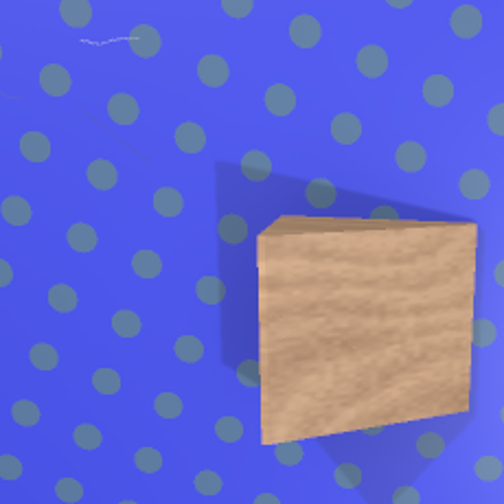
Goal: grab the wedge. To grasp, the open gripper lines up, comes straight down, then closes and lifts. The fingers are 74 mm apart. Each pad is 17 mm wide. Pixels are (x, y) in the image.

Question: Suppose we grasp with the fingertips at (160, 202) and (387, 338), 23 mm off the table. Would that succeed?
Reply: No
